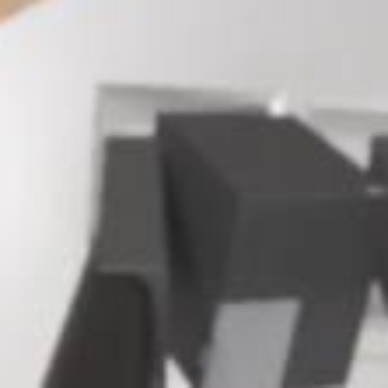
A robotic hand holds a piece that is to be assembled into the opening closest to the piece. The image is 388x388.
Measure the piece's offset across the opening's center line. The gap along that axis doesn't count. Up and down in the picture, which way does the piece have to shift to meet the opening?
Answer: Down
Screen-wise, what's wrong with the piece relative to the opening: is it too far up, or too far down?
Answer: It's too far up on the screen.
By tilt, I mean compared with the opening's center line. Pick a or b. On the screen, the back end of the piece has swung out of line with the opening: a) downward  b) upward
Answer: a
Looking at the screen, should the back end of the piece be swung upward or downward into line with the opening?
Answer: upward
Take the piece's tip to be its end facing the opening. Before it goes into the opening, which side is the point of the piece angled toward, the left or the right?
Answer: It's angled toward the left.
